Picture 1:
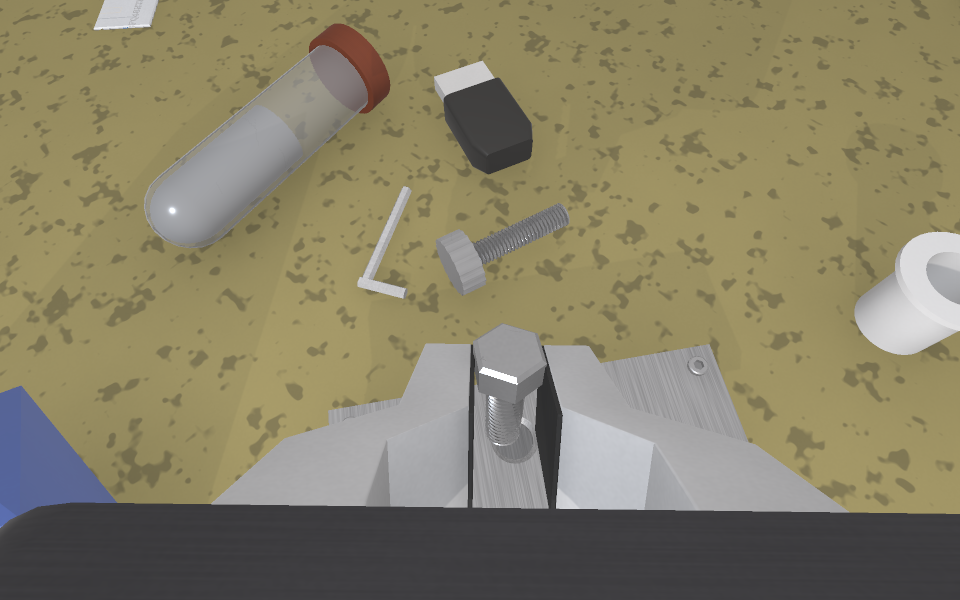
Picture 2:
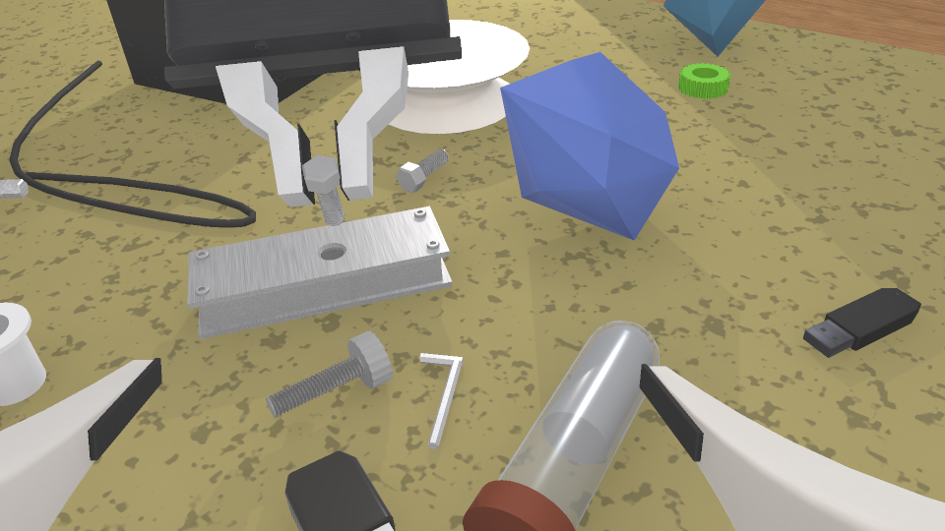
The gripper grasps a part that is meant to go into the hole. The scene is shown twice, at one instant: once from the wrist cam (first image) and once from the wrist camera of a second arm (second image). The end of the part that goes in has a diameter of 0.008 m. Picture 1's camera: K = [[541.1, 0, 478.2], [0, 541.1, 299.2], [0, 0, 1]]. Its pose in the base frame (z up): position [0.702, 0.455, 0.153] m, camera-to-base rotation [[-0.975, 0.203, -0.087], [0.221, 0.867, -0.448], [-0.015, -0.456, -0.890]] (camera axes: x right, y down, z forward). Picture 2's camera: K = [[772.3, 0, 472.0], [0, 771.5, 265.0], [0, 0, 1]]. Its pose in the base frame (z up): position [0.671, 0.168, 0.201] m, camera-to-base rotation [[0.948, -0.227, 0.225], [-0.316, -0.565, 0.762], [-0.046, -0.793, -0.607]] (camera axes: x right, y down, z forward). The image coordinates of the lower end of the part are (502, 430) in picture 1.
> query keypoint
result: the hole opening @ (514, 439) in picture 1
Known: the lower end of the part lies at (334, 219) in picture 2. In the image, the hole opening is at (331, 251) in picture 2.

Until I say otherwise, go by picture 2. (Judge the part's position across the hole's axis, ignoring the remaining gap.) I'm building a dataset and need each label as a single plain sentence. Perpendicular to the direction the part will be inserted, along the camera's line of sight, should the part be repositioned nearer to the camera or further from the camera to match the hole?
It should be repositioned nearer to the camera.

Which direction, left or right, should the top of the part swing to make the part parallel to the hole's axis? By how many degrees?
right, 4°

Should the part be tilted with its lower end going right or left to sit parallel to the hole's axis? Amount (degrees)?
left, 4°

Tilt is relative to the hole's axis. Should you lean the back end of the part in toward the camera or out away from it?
away

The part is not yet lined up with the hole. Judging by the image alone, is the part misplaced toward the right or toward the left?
Toward the right
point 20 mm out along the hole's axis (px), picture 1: (518, 418)
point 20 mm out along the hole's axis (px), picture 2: (323, 210)
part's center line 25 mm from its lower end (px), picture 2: (322, 175)
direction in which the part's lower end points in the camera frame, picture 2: [0.04, 0.60, 0.80]
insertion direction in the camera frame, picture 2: [0.05, 0.79, 0.61]
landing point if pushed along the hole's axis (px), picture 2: (340, 248)
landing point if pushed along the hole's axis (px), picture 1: (500, 445)
